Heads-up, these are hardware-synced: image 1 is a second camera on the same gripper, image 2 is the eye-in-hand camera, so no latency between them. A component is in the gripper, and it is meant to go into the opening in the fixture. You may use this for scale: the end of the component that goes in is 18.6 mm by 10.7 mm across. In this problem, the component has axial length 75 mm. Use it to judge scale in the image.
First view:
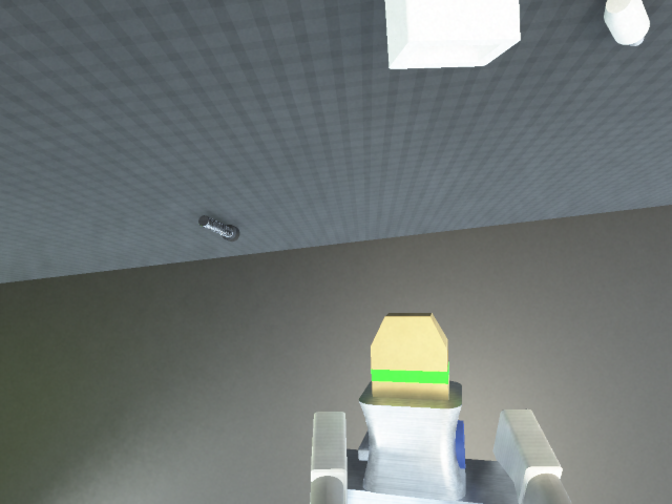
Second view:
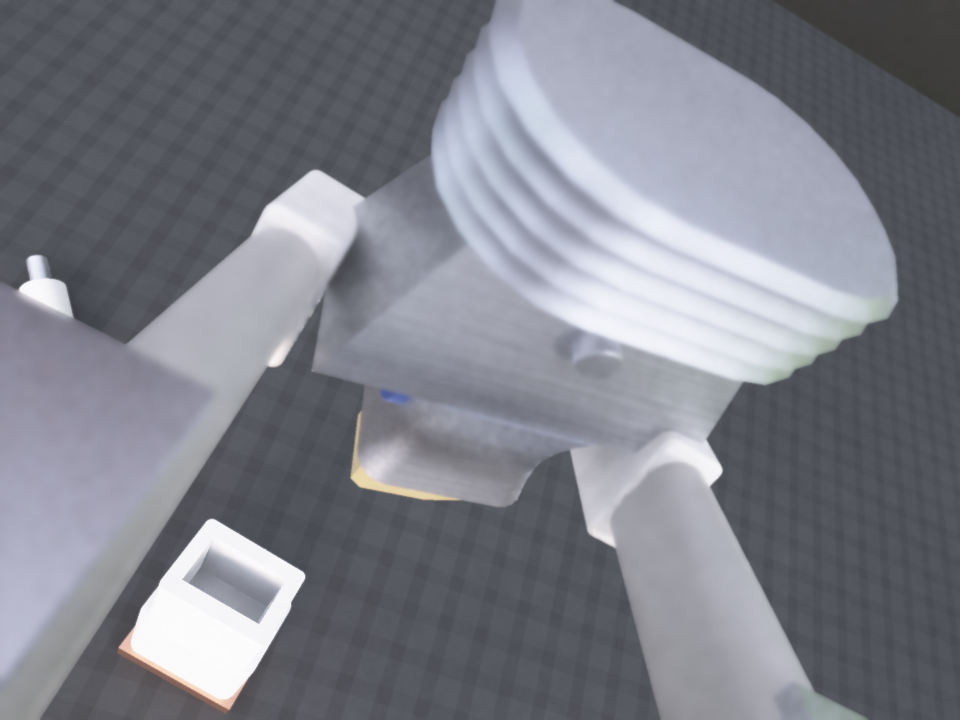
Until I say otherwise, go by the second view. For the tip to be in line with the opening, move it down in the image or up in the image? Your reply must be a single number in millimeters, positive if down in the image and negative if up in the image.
-2

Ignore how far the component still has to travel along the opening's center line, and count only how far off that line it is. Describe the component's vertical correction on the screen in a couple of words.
Move it up

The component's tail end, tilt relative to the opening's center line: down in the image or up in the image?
Down

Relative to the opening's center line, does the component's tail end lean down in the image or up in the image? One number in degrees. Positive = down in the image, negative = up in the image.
5

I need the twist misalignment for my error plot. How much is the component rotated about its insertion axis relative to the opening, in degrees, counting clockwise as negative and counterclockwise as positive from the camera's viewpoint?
23°

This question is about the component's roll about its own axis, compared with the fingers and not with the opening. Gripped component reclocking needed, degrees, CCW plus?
-15°

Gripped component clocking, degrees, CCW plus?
+15°

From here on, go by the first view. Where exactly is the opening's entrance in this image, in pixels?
(450, 54)

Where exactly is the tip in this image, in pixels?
(408, 314)

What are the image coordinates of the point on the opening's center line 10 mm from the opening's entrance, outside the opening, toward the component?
(452, 96)

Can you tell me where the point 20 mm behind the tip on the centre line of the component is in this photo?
(412, 392)

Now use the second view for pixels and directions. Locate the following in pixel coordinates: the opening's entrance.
(236, 579)

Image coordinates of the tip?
(394, 475)

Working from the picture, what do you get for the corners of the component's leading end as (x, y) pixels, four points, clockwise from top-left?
(363, 450), (426, 464), (424, 499), (359, 486)

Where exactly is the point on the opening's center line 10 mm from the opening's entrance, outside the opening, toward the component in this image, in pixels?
(245, 563)

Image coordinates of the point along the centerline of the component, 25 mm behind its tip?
(460, 407)

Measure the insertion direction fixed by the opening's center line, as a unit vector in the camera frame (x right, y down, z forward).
[-0.45, 0.58, 0.68]

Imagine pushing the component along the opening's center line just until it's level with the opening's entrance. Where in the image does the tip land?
(294, 600)

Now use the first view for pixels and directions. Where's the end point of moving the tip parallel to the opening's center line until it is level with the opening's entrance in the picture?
(393, 60)
